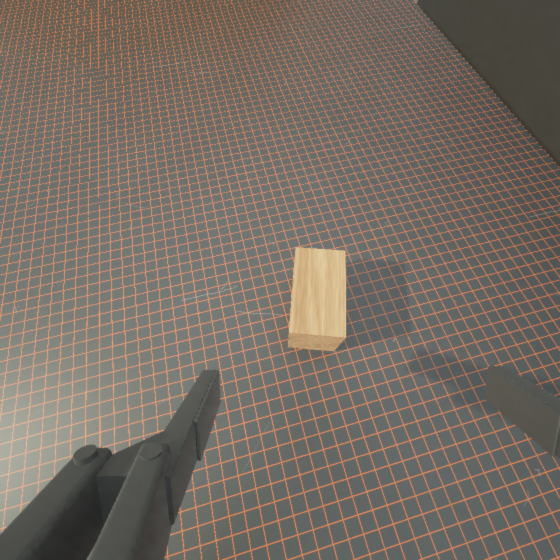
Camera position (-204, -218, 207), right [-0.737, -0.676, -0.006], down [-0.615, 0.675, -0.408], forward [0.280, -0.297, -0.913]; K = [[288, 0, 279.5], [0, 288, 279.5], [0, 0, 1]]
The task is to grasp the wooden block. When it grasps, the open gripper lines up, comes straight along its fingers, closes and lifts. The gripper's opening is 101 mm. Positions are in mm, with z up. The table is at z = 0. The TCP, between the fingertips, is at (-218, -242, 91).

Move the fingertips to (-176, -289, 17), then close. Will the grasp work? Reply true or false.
true

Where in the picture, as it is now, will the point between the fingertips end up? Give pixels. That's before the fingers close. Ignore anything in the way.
(320, 297)

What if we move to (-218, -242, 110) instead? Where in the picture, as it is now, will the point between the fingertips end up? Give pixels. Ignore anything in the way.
(366, 379)

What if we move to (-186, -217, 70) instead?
(252, 380)

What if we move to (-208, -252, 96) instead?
(351, 345)

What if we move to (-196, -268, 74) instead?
(339, 313)

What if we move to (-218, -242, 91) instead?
(352, 384)

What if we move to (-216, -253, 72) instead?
(354, 365)

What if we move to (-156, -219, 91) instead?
(197, 321)

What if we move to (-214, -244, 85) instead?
(345, 375)
